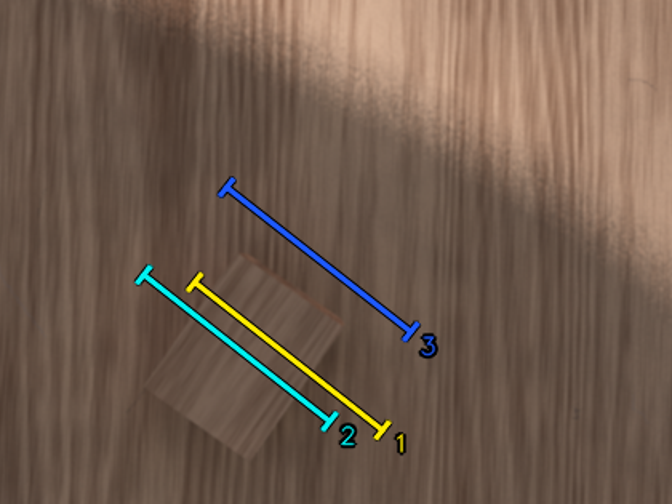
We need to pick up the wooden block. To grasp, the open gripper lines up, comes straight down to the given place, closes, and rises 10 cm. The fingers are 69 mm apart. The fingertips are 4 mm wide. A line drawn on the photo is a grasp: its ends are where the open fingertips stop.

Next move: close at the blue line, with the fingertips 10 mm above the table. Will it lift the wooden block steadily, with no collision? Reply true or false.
false
